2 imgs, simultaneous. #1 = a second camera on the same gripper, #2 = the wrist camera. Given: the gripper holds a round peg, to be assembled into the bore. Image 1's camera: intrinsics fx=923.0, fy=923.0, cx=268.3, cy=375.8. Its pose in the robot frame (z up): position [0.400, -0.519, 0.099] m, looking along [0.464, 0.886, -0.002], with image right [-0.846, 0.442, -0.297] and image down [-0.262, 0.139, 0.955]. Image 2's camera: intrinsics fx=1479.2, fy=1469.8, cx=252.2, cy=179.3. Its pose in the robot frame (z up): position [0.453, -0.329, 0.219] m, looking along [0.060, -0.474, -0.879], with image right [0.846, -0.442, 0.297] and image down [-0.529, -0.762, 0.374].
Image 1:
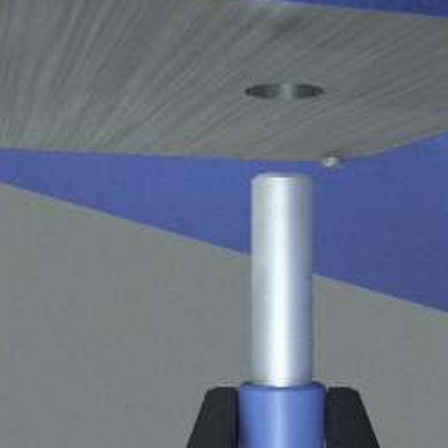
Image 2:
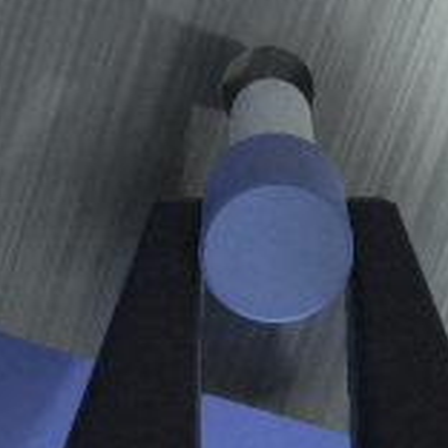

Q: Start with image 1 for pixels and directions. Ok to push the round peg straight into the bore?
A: Yes. It's lined up and straight, so slide it straight in.
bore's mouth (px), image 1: (283, 91)
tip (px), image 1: (282, 175)
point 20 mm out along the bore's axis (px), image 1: (283, 232)
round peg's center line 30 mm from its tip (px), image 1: (282, 381)
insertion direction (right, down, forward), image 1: [0.00, -0.99, -0.10]
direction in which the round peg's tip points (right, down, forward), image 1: [0.00, -0.99, -0.10]
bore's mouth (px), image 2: (267, 92)
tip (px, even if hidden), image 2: (270, 115)
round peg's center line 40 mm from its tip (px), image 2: (275, 231)
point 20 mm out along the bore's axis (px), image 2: (268, 136)
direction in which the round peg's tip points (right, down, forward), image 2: [0.00, -0.30, 0.96]
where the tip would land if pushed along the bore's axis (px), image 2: (269, 90)
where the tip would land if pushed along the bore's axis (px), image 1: (282, 91)
